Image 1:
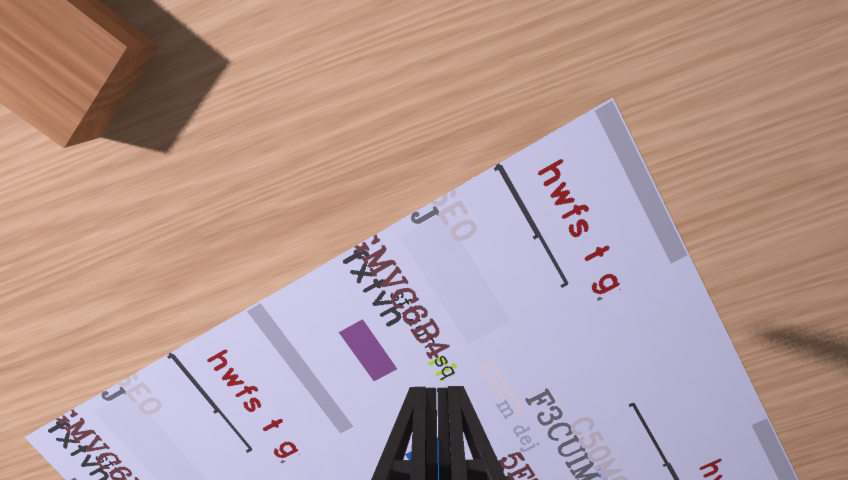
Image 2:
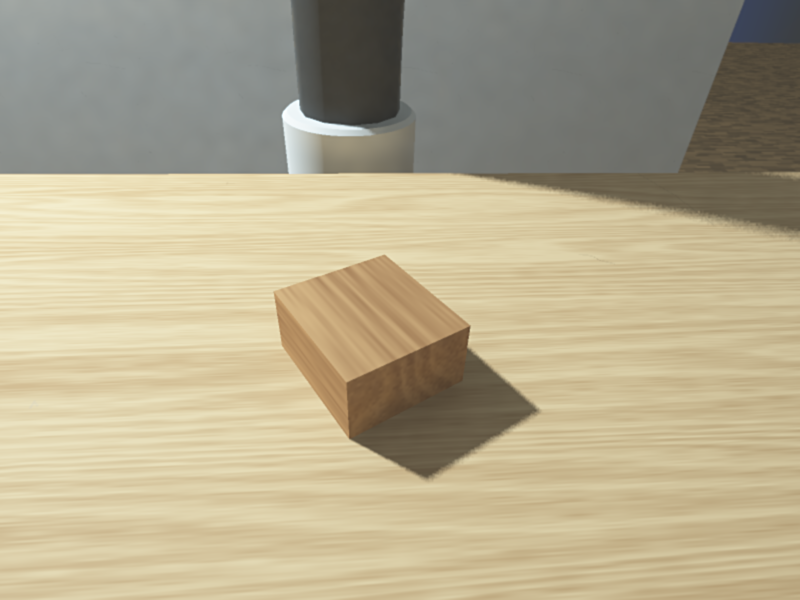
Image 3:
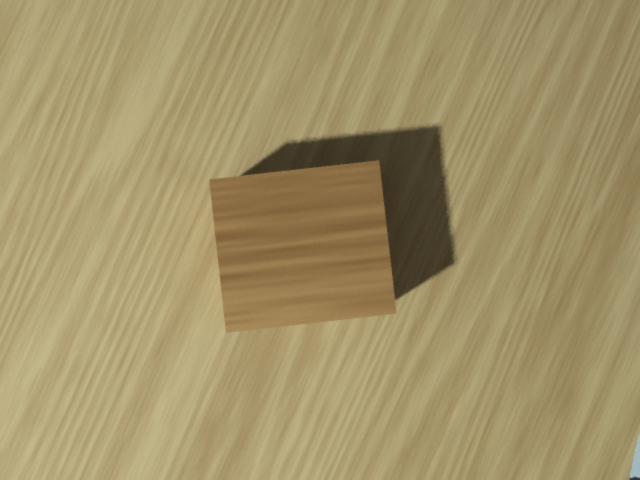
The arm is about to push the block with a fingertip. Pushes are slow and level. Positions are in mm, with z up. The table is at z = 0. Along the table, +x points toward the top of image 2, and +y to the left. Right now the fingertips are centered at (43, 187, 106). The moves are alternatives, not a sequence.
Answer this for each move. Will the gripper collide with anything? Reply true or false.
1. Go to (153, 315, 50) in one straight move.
false
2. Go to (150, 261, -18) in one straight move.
true
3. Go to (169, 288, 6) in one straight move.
true
